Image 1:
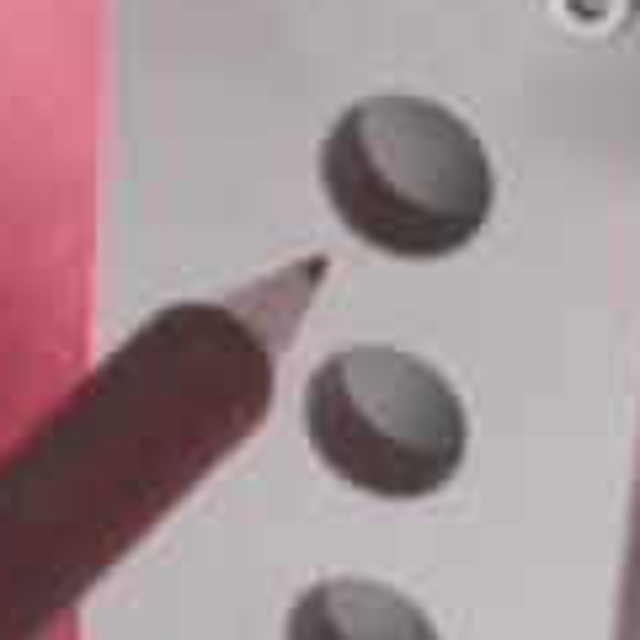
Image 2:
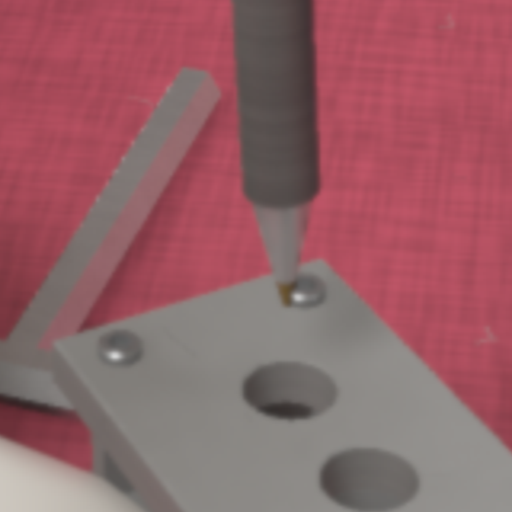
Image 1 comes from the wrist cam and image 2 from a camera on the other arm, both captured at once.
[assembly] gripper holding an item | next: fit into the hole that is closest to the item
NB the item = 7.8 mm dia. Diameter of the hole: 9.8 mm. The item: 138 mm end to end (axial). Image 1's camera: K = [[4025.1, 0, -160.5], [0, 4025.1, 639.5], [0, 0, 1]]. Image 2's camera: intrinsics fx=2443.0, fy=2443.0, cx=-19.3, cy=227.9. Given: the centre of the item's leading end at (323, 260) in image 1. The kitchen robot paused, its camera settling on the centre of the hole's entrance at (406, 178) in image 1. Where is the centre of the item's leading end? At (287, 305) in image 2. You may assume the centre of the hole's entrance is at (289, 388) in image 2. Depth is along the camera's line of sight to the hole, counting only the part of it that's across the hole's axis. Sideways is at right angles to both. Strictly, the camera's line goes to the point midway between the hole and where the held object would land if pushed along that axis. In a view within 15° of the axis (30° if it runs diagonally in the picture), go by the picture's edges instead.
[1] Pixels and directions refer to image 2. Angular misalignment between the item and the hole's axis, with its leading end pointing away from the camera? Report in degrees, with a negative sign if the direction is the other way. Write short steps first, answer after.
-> Leading end at (287, 305)
30 mm back along its center line: (275, 51)
If it were straight, that would be at (295, 53)
The difference has a component of 2.1 px away from the camera
At about 5.44 px/mm, that's 2.1 / 5.44 = 0.4 mm
Its tail end leans asin(0.4 / 30) = 1° that way, so its leading end points towards the camera
Final answer: -1

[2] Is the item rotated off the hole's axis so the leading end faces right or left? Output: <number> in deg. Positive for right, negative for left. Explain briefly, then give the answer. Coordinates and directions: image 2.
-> Leading end at (287, 305)
30 mm back along its center line: (275, 51)
If it were straight, that would be at (295, 53)
The difference has a component of 20.1 px left
At about 10.6 px/mm, that's 20.1 / 10.6 = 1.9 mm
Its tail end leans asin(1.9 / 30) = 4° that way, so its leading end points right
Final answer: 4

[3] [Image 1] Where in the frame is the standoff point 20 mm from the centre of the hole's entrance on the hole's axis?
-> (266, 344)

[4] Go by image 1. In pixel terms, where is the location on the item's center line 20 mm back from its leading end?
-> (155, 418)

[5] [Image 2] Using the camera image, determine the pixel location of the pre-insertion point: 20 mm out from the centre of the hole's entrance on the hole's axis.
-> (295, 232)

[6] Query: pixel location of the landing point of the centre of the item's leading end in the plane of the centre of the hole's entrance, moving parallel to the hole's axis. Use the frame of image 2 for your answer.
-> (284, 388)

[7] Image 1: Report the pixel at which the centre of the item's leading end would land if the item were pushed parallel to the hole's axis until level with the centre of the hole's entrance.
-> (397, 173)
